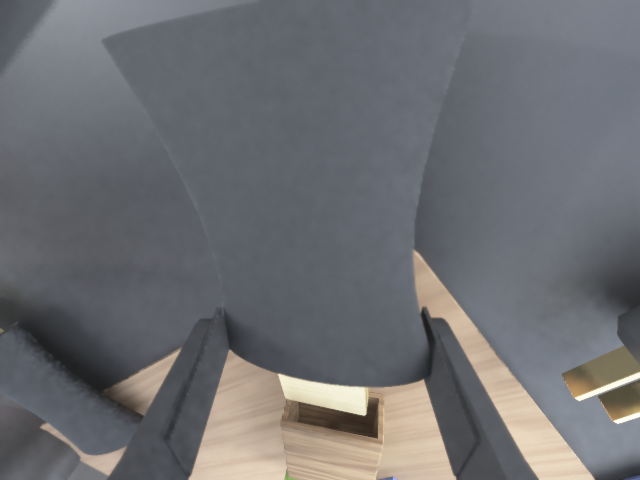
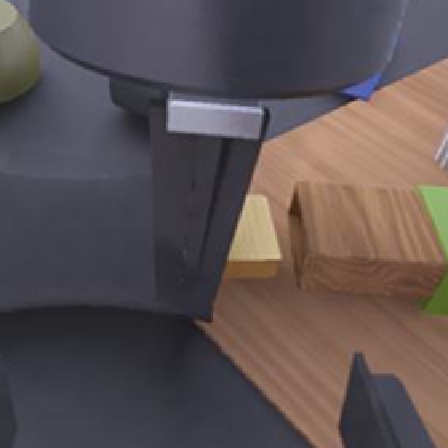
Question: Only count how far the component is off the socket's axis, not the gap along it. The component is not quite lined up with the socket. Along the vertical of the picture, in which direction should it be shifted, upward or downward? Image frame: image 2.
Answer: Upward
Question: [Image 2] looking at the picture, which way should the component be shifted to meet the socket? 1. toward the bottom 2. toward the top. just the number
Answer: 2
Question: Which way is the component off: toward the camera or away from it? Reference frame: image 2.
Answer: Toward the camera, 1.5 mm.
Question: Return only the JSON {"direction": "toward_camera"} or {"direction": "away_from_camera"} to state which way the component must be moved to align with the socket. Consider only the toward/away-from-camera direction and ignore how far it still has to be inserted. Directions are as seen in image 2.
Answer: {"direction": "away_from_camera"}
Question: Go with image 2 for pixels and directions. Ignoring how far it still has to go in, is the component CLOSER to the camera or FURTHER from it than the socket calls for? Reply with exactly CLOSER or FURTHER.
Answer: CLOSER
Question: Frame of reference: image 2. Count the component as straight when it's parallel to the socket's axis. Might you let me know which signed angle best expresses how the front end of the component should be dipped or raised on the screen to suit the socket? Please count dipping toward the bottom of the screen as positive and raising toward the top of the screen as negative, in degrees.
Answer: +5°
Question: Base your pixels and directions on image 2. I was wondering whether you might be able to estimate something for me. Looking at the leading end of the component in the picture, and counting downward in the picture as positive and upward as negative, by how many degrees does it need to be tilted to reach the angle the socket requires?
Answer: +5°
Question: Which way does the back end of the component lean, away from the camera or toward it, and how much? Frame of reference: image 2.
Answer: Toward the camera, 4 degrees.
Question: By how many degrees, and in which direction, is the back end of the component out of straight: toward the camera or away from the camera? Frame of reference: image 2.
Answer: 4°, toward the camera
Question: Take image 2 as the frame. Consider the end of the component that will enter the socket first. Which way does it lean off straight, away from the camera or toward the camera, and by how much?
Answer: Away from the camera, 4°
